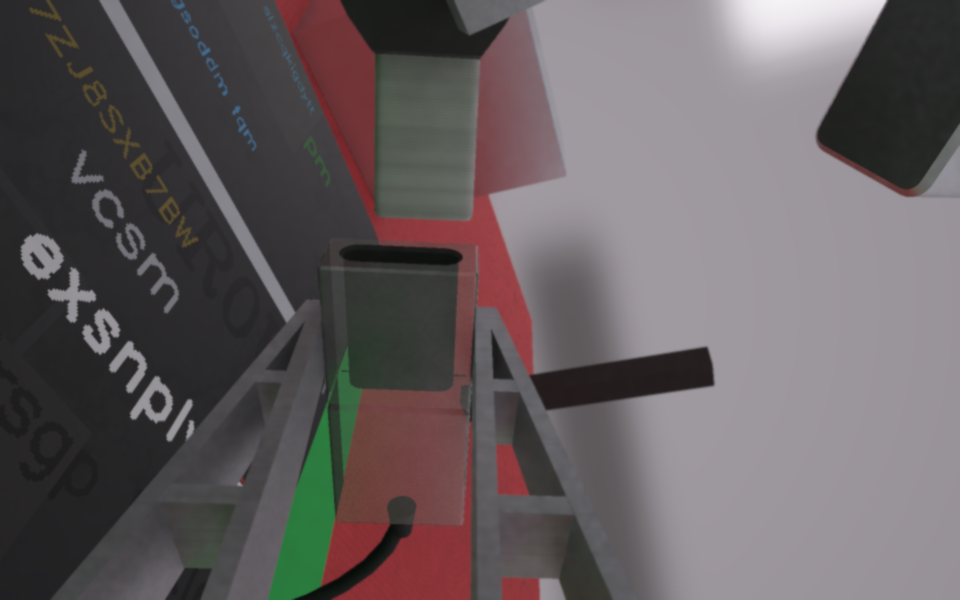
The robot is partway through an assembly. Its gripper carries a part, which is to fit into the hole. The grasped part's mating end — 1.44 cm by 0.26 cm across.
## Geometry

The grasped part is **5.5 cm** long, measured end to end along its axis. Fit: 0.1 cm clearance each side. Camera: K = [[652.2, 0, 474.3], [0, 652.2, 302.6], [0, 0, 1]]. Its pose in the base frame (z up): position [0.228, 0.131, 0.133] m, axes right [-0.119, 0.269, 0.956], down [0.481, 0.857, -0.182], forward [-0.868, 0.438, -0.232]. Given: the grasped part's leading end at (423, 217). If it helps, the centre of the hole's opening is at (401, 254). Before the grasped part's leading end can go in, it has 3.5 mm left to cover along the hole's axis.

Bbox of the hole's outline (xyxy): [343, 246, 458, 263]
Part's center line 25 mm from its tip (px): (428, 35)
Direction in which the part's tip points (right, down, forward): [-0.05, 0.96, 0.28]
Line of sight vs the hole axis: 64.7°
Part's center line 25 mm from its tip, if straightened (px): (426, 35)
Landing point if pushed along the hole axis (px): (423, 239)
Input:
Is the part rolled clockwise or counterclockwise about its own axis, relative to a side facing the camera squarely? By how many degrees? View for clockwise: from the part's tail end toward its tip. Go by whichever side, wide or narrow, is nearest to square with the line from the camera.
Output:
Clockwise, 1.4°
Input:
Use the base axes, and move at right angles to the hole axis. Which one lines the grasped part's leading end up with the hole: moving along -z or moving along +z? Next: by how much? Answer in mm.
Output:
-z, 1.9 mm
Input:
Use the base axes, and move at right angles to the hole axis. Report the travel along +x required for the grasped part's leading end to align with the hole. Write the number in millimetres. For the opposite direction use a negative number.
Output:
+5.9
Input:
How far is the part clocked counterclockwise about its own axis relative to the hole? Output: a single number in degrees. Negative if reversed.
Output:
+1.6
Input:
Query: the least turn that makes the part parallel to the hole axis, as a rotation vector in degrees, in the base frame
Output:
[-2, 4, 12]
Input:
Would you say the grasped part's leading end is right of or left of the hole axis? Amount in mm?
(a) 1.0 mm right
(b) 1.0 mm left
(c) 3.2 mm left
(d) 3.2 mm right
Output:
d
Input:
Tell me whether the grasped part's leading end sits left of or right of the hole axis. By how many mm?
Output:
Right, 3.2 mm
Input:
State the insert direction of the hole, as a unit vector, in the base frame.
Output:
[0.00, 0.95, -0.32]
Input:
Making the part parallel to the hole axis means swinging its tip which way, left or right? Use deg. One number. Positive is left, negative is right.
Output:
-0.9
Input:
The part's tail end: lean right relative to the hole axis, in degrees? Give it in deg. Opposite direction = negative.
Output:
+0.9
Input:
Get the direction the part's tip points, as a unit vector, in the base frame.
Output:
[0.23, 0.93, -0.29]
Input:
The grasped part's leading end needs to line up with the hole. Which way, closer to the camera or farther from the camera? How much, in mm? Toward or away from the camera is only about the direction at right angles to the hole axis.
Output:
Closer, 5.4 mm
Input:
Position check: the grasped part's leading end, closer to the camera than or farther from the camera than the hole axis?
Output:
Farther
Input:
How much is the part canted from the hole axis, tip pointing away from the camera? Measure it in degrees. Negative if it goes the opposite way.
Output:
-13.2
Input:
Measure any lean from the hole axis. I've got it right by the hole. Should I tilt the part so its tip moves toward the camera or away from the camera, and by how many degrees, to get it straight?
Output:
Tip away from the camera, 13.2°
